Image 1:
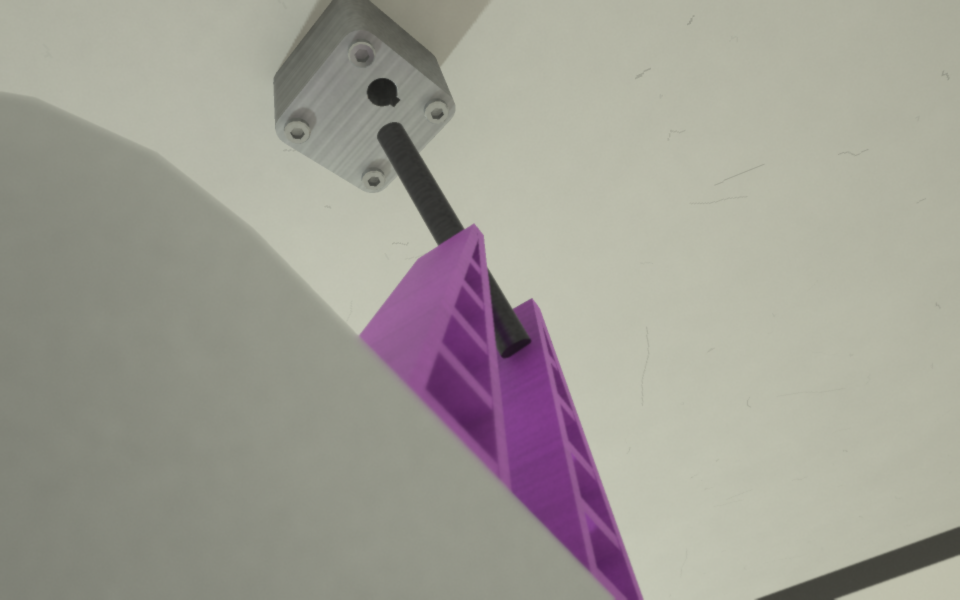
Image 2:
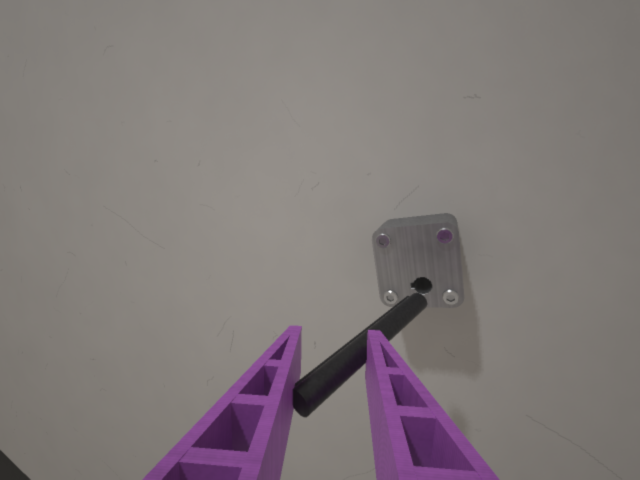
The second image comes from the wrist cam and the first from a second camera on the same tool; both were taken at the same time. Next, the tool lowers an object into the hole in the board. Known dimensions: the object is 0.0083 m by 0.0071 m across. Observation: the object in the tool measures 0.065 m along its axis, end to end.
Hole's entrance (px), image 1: [382, 92]
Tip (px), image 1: [390, 133]
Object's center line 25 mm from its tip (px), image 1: [433, 207]
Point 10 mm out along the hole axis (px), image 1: [387, 111]
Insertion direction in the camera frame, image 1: [-0.23, -0.70, 0.67]
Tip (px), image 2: [418, 301]
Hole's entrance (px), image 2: [422, 285]
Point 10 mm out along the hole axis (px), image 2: [420, 294]
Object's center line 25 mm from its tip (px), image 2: [385, 329]
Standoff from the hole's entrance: 19.2 mm
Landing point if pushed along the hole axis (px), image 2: [422, 283]
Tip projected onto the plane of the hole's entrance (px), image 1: [380, 95]

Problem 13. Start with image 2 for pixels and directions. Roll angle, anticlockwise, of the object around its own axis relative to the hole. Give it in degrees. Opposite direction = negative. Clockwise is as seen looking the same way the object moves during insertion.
-11

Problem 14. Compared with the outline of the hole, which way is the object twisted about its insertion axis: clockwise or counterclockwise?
It's twisted clockwise.

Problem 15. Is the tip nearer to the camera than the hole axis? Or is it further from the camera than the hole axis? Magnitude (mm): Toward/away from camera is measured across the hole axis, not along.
0.9 mm nearer

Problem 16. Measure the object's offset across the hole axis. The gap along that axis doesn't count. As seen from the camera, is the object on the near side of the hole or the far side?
near

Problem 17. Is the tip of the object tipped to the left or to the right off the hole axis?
Right

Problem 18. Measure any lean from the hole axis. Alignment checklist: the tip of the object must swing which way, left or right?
left

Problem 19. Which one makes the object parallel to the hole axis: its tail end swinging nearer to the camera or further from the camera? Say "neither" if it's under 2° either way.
Nearer
